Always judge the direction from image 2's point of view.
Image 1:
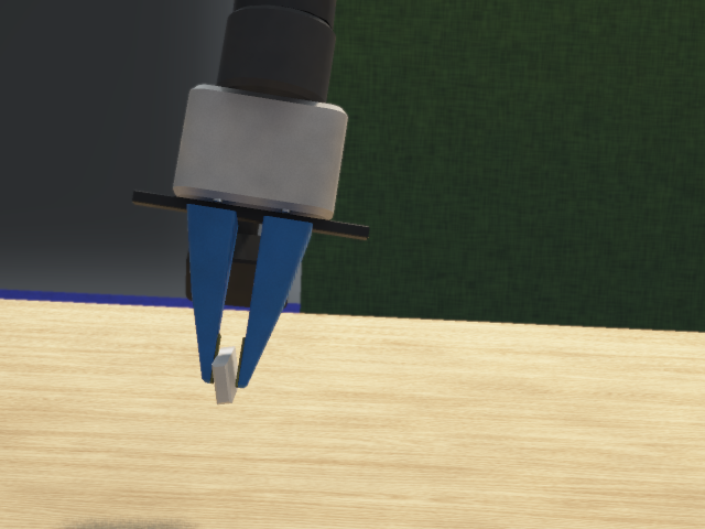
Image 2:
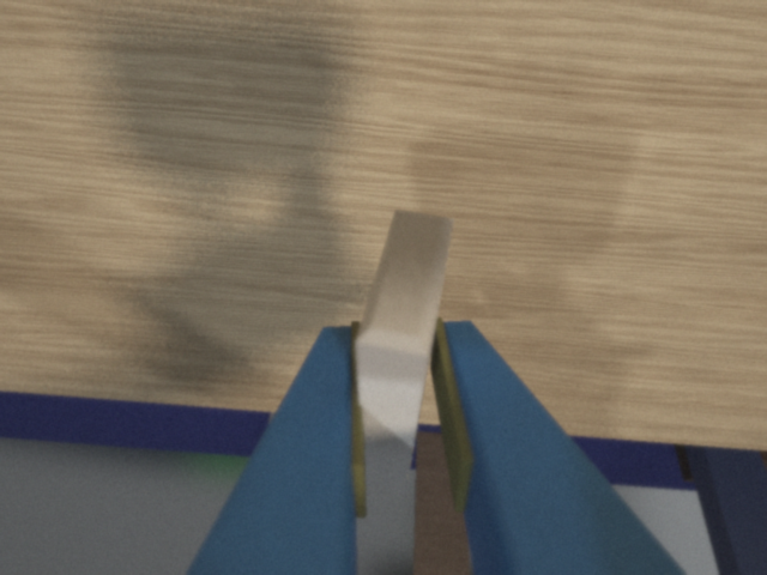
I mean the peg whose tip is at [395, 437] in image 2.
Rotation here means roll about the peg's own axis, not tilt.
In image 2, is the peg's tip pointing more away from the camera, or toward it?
away
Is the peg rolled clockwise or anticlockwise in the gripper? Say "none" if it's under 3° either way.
clockwise
